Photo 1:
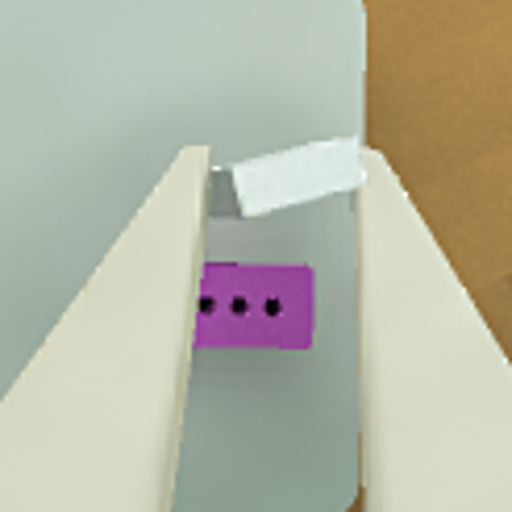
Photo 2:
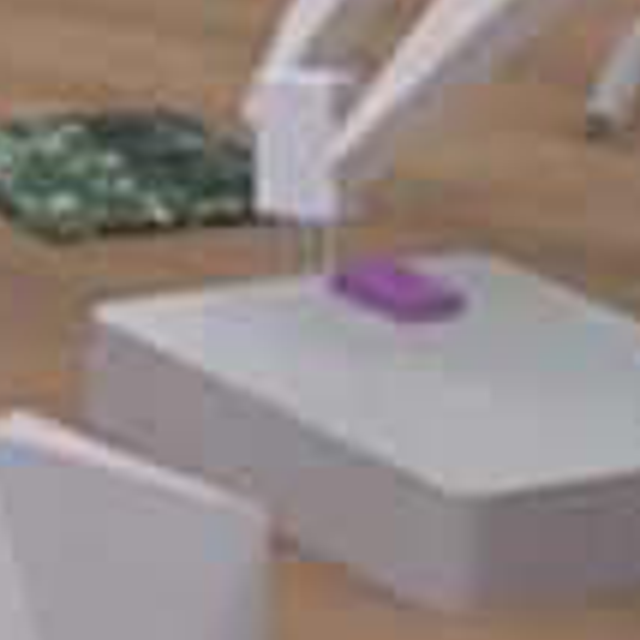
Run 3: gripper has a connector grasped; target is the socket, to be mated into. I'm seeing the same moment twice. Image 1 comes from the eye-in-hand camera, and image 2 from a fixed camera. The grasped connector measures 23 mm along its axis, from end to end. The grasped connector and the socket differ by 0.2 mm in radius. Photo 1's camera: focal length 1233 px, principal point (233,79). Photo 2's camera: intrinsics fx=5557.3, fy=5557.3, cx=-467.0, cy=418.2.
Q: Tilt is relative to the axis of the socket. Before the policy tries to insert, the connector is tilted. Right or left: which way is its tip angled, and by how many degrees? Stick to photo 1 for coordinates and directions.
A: Left, 8 degrees

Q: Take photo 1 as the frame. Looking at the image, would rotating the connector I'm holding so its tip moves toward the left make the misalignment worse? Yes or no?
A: Yes

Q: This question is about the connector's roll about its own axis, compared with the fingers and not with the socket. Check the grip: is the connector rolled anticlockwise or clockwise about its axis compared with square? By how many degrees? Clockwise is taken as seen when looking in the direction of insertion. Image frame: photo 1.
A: 16° anticlockwise

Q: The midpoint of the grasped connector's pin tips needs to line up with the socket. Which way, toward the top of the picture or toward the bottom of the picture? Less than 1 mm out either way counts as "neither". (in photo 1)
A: Down

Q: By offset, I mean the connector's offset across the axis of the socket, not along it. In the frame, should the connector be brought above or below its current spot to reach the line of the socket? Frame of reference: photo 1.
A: Below

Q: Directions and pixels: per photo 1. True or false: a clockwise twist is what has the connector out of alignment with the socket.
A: False
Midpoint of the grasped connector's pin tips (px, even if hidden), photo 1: (244,181)
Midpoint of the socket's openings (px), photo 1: (240,306)
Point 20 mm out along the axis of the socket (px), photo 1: (257,326)
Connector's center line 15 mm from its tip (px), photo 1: (278,179)
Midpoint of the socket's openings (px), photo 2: (397,278)
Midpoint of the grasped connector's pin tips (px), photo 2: (308,271)
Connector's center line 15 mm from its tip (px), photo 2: (306,144)
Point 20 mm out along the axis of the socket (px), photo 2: (409,115)
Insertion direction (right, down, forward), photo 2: [-0.03, 0.95, 0.31]
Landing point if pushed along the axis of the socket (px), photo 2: (307,291)
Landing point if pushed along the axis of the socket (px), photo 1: (242,182)
